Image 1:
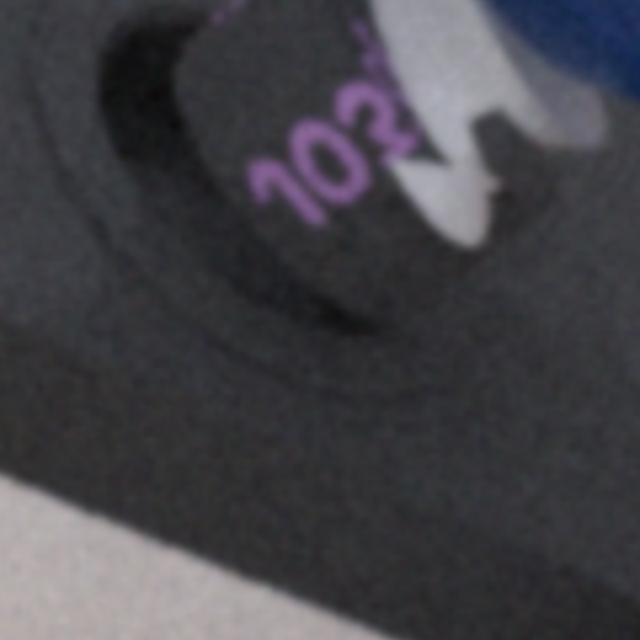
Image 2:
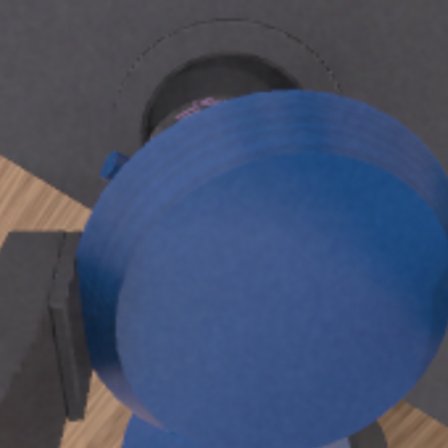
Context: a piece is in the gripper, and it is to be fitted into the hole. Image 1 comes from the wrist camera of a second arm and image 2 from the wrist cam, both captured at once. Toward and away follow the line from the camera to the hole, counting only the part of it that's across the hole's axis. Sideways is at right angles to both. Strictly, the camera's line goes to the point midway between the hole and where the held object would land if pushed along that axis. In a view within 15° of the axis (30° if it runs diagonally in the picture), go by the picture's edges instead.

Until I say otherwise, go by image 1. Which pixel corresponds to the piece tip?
(296, 186)
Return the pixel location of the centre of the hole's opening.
(266, 166)
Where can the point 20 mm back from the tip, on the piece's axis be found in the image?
(492, 22)
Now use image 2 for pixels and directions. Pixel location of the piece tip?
(214, 166)
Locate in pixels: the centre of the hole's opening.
(229, 139)
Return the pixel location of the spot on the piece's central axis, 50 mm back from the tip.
(284, 305)
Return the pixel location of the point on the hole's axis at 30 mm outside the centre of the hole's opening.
(226, 212)
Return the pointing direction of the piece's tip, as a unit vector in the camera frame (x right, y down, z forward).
[-0.21, -0.50, 0.84]
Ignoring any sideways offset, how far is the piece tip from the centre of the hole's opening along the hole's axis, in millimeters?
3.0 mm
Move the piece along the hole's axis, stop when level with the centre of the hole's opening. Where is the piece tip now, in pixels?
(215, 160)
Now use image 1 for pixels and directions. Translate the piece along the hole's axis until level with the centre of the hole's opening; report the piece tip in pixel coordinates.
(271, 210)
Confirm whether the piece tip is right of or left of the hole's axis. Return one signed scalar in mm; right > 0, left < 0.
2.6
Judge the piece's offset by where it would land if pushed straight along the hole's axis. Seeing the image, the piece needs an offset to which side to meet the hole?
The left
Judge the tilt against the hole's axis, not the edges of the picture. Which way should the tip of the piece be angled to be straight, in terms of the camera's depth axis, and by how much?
Away from the camera, 12°
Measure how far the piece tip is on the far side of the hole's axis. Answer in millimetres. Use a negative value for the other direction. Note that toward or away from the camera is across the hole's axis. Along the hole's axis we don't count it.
-4.0
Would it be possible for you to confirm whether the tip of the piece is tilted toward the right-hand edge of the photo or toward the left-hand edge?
It is tilted toward the left-hand edge.
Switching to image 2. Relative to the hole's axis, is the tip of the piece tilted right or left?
Left
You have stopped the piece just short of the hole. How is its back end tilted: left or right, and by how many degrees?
Right, 13°
